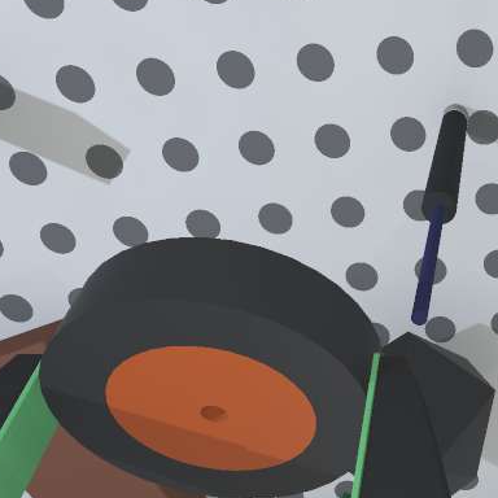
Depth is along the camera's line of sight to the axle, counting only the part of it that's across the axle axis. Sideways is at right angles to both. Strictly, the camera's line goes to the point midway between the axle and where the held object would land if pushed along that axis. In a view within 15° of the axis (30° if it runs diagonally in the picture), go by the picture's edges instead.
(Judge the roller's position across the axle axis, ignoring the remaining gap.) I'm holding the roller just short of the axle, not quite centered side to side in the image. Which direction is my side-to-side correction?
Rightward.

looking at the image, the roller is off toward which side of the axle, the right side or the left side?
the left side

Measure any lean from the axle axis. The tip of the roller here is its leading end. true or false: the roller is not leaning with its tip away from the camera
true

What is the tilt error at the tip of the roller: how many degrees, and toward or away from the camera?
14° toward the camera

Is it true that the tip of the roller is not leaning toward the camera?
No

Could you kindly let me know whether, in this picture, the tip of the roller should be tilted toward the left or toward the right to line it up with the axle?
The tip should be tilted toward the right.

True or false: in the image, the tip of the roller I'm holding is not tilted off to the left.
False

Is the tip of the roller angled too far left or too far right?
Too far left
